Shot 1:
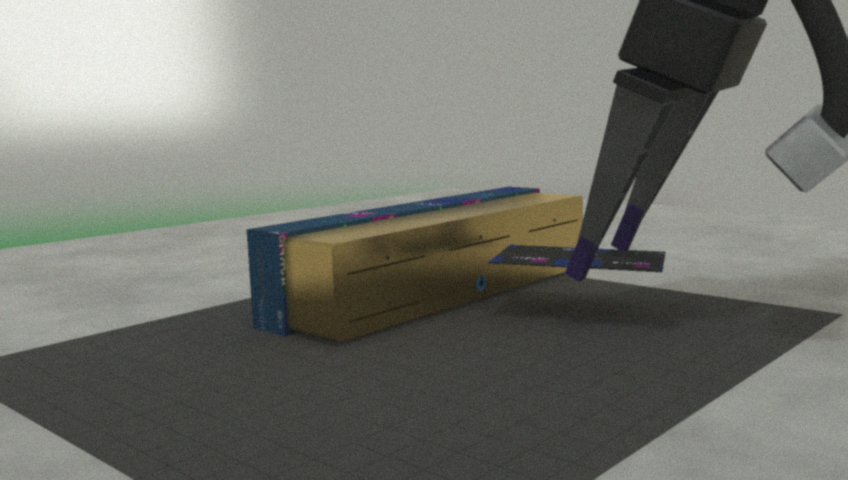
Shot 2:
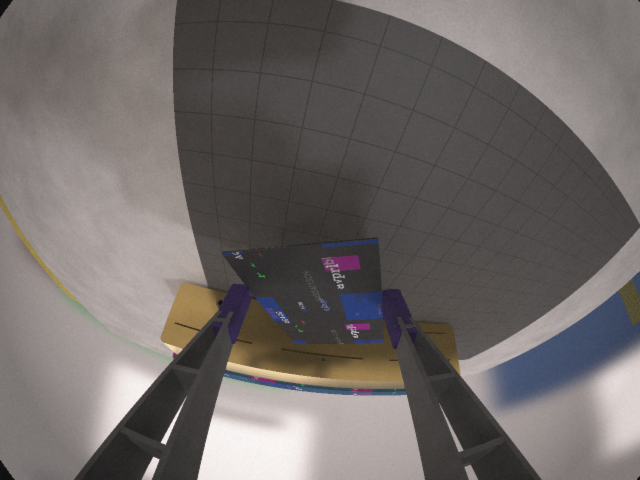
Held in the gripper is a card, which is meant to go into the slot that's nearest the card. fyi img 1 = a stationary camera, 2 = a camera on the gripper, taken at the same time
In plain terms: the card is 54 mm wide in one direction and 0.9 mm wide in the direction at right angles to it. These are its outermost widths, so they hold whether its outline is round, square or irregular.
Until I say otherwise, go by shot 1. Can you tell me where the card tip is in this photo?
[499, 253]

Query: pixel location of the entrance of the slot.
[480, 242]

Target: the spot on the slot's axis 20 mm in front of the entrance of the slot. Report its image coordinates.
[509, 246]

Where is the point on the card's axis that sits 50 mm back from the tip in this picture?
[592, 258]

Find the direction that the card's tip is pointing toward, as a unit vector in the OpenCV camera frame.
[-0.95, -0.04, 0.30]

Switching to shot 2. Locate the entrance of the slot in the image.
[323, 355]

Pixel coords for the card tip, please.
[338, 343]

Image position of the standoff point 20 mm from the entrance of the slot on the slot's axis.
[331, 346]

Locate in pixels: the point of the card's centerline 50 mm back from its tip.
[318, 302]

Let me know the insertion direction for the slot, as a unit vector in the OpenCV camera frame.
[-0.22, 0.66, 0.72]

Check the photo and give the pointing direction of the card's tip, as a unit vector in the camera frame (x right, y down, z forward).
[0.21, 0.69, 0.69]

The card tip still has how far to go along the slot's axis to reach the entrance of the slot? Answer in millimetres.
16.8 mm

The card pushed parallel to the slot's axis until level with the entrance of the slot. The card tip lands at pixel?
[331, 350]

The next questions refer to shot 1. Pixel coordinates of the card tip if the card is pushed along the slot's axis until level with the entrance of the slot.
[475, 250]

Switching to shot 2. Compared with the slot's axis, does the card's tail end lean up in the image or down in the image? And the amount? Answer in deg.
Up, 3 degrees

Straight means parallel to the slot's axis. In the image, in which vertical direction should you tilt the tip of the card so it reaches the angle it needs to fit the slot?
Up

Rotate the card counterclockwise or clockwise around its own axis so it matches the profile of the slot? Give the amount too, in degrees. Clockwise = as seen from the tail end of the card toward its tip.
Counterclockwise, 1 degree

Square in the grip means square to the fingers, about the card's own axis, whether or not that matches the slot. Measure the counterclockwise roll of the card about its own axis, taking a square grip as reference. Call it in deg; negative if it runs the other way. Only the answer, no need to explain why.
-4

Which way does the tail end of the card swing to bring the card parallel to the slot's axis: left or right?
Right

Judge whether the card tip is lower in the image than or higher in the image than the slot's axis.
Higher

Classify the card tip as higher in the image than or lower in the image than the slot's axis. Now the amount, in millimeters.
Higher, 3.2 mm

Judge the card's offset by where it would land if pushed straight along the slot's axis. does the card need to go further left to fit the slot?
yes

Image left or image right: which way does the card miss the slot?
Image right

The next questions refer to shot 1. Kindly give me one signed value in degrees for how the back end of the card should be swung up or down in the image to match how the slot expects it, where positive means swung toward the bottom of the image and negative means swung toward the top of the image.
+4°

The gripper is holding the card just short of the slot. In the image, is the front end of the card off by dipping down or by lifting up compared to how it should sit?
down
